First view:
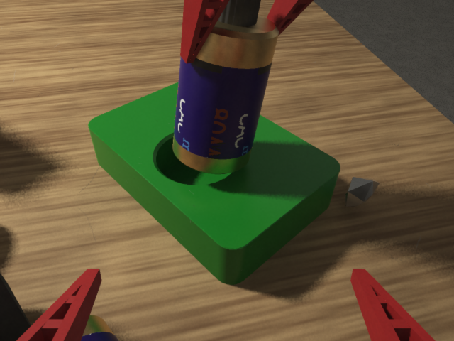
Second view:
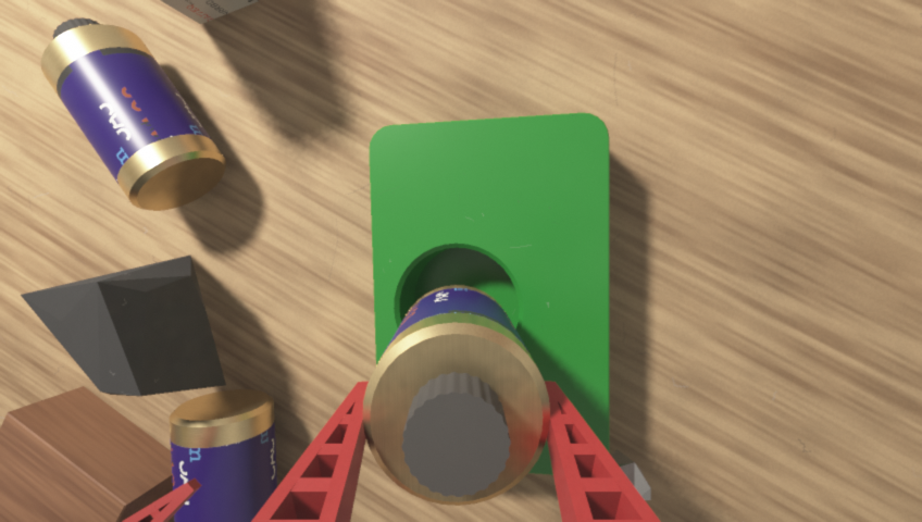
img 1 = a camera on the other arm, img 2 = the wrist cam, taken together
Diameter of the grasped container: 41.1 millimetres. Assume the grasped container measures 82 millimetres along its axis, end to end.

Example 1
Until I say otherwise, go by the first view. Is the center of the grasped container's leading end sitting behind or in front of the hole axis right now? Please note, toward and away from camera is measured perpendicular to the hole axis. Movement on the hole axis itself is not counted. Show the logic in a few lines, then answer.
The first view: leading end at x=211, y=153, hole at x=197, y=153
The second view: leading end at x=456, y=340, hole at x=457, y=309
Let g be the gap along the axis, d the offset away from the first view's camera, and s the offset to the right in the first view
s ≈ 7.4 mm
In the first view it looks 0.1 mm out along the axis: 0.76 g + 0.65 d - 0.01 s = 0.1
In the second view it looks 7.8 mm out along the axis: 0.25 g - 0.96 d - 0.12 s = 7.8
Solving: g = 6.5 mm, d = -7.4 mm
Answer: in front

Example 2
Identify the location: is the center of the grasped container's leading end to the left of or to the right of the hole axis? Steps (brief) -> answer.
Leading end at x=211, y=153, hole at x=197, y=153
Gap along the axis ≈ 6.6 mm
Pushed straight in, it lands at x=211, y=162
Its miss has a component of 13.5 px to the right
Scale that way ≈ 1.82 px/mm
Offset = 13.5 / 1.82 = 7.4 mm
Answer: right

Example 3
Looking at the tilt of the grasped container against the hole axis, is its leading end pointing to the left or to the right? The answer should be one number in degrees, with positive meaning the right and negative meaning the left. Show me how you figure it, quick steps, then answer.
Leading end at x=211, y=153
50 mm back along its center line: x=225, y=62
If it were straight, that would be at x=210, y=67
The difference has a component of 15.6 px to the right
At about 2.22 px/mm, that's 15.6 / 2.22 = 7.0 mm
Its rear end leans asin(7.0 / 50) = 8° that way, so its leading end points to the left
Answer: -8

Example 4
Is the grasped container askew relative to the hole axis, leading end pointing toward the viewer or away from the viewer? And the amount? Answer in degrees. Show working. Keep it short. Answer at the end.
If it were straight, the grasped container would be seen about 50° from end-on
It's seen about 57° from end-on
Its rear end leans 57 - 50 = 7° away from the viewer, so its leading end points toward the viewer
Answer: toward, 7°
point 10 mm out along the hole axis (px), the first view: x=197, y=139
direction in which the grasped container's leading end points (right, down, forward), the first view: [-0.16, 0.80, 0.58]
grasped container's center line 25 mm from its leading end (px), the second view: x=456, y=360
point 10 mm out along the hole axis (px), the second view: x=451, y=313
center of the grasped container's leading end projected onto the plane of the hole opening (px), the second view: x=460, y=336
